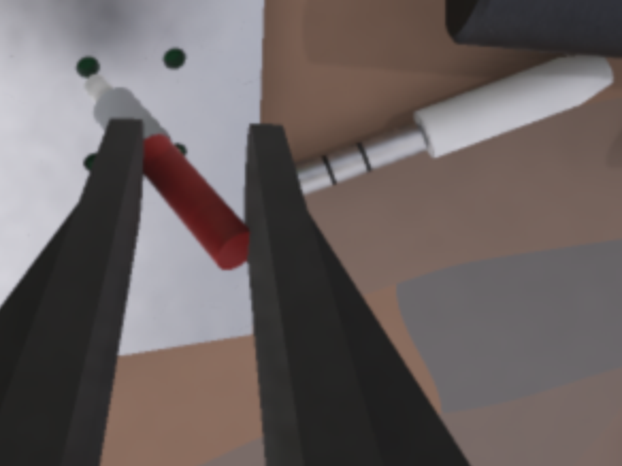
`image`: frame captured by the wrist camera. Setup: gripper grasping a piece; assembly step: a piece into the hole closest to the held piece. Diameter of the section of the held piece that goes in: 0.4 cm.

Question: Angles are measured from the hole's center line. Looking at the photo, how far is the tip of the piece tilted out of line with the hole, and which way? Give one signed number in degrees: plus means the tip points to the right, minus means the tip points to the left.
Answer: -15°
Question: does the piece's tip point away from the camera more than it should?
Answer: no
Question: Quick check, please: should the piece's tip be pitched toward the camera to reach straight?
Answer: No
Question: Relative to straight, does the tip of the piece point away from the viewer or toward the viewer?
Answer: toward
